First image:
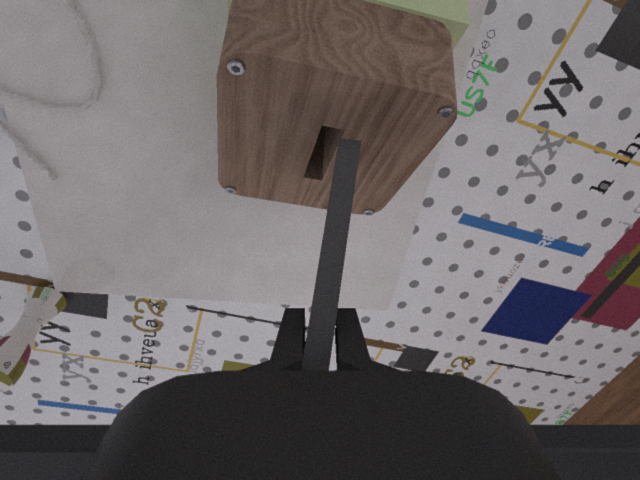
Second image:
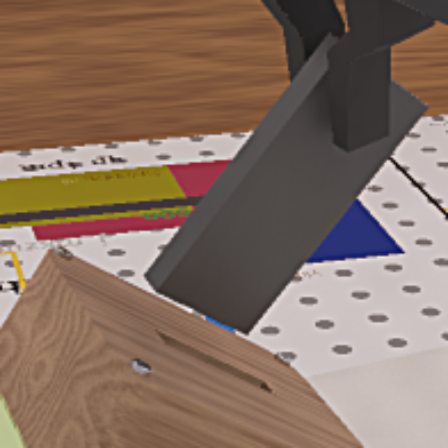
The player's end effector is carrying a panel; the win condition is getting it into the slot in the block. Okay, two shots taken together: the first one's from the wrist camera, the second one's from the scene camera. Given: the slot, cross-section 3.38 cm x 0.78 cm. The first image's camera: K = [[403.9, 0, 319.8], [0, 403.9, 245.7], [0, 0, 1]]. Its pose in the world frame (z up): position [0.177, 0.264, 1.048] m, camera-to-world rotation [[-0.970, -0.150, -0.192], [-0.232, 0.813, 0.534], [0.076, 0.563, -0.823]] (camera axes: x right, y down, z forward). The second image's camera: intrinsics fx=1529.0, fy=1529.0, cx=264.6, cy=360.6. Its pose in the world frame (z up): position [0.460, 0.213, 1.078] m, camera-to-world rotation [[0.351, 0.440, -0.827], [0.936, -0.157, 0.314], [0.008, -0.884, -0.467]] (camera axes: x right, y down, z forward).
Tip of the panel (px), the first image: (347, 166)
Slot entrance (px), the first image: (321, 156)
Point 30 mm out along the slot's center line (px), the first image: (316, 229)
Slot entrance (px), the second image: (216, 362)
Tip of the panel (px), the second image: (196, 306)
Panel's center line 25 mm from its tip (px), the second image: (259, 225)
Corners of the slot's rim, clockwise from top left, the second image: (154, 329), (264, 380), (275, 395), (165, 343)
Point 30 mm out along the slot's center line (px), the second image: (283, 258)
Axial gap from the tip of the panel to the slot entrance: 8.5 mm
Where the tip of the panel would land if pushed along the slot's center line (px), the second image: (177, 336)
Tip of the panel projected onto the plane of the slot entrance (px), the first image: (348, 146)
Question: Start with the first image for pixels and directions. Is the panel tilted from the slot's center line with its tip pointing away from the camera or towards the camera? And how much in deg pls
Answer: 3° towards
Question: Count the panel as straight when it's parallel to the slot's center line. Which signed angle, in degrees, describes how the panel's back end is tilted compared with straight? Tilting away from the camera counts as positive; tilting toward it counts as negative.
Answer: +3°
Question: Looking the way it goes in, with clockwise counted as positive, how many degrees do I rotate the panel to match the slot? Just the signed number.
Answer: +13
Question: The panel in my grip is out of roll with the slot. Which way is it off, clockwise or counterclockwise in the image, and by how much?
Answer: Counterclockwise, by 13°.
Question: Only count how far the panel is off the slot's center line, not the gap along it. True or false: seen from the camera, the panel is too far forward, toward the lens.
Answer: True
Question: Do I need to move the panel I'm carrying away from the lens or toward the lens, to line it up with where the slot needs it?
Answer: I need to move it away from the lens.
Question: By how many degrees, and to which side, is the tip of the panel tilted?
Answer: 5° to the right
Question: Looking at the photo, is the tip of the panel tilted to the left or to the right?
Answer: To the right.
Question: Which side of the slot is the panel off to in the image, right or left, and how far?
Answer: Right, 9.3 mm
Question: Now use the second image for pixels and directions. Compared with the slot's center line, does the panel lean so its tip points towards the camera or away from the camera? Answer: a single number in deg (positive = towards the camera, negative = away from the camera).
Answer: -2
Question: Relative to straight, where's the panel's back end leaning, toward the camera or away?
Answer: It's leaning toward the camera.
